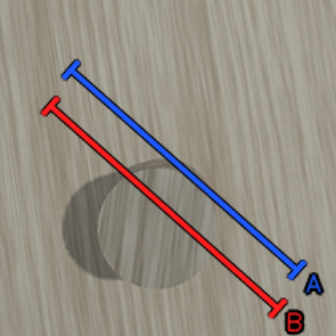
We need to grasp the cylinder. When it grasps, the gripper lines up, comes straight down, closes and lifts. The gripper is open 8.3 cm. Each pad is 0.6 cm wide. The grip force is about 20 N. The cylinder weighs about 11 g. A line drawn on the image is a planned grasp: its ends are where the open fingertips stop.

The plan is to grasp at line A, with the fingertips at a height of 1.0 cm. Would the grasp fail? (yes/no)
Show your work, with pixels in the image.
Open fingertips: [70, 69] and [297, 270]
Way in: clear.
The fingers overlap it by 1.5 cm from their tips.
They meet a corner or a slope.
That's too steep for friction to hold.
Answer: yes
